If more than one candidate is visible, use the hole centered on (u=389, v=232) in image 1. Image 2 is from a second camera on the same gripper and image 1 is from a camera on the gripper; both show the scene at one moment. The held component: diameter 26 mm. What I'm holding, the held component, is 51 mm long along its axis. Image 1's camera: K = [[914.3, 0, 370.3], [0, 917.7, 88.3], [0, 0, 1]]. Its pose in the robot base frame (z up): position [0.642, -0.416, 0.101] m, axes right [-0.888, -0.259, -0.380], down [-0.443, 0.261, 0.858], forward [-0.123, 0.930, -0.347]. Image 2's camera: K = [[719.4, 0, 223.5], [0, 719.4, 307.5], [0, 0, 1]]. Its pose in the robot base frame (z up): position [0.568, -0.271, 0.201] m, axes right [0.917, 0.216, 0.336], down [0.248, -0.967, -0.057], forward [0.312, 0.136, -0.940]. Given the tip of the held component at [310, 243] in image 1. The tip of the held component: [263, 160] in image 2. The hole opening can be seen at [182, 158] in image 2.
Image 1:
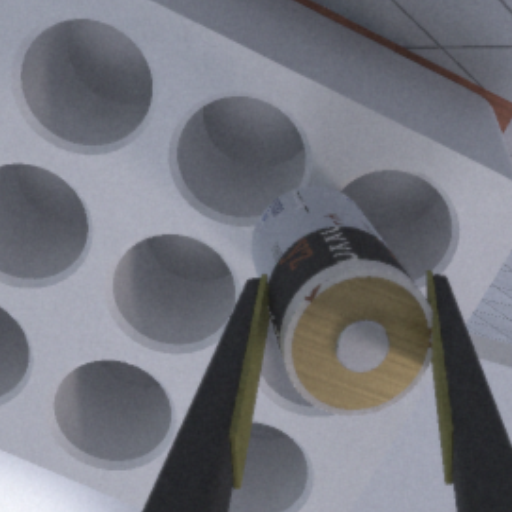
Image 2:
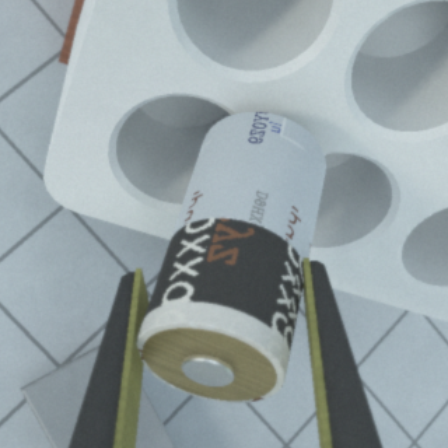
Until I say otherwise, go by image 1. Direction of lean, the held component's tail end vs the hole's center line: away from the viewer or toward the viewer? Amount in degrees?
7.7 degrees toward
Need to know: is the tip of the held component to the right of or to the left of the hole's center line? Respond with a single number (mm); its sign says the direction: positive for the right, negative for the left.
-17.0
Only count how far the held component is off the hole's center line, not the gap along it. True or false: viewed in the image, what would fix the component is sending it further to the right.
True
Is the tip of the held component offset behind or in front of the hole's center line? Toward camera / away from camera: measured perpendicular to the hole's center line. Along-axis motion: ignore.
Behind
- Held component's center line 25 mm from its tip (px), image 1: [332, 286]
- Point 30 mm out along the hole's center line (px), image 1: [390, 301]
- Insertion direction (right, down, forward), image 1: [0.01, -0.29, 0.96]
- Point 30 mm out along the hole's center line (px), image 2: [179, 257]
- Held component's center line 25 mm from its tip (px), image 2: [239, 253]
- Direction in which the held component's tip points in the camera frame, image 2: [0.22, -0.81, 0.54]
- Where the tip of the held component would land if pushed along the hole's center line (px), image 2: [262, 148]
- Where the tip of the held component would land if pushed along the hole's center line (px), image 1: [312, 235]
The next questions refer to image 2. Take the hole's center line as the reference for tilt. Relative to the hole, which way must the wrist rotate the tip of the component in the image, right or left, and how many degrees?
Left, 13.8 degrees
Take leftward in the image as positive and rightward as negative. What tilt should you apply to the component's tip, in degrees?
13.8°
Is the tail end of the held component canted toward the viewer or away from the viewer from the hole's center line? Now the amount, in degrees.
7.3 degrees away
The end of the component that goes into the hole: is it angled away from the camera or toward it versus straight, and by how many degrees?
Toward the camera, 7.3°
